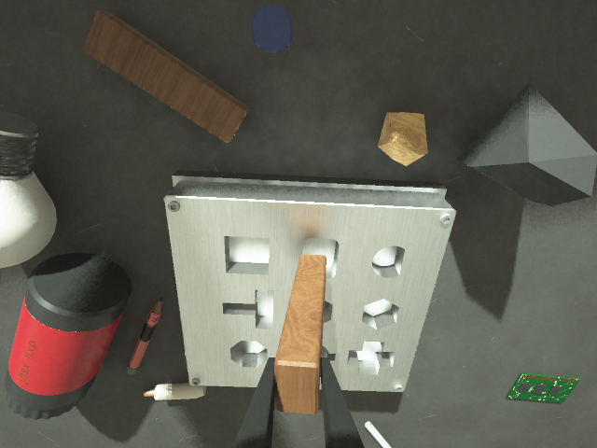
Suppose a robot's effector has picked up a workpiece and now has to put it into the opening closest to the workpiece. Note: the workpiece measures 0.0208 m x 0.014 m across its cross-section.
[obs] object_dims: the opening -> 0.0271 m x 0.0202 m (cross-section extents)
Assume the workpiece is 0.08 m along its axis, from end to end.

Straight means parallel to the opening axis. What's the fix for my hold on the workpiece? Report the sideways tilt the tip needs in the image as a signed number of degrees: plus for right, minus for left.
-6°
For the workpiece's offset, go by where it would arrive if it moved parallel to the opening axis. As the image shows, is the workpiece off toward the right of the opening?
No
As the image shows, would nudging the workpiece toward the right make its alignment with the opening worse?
No
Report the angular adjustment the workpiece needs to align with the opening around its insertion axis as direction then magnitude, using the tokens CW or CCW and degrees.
CW 4
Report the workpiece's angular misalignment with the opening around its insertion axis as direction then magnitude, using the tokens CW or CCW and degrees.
CCW 4
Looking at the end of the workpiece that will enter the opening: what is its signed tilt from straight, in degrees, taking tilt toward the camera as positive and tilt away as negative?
-8°
